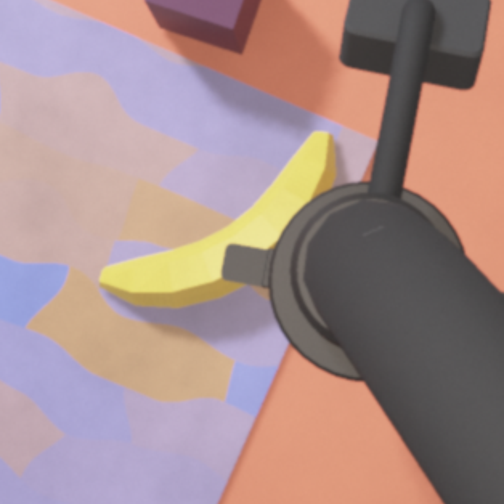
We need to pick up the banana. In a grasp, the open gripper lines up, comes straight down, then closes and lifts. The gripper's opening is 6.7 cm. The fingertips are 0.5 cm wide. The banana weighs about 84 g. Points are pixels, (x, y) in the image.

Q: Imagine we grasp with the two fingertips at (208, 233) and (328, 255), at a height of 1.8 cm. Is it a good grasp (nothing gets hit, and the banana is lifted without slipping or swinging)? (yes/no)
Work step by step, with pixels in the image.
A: Way in: clear.
The fingers overlap it by 1.1 cm from their tips.
They meet a corner or a slope.
That's too steep for friction to hold.
Answer: no
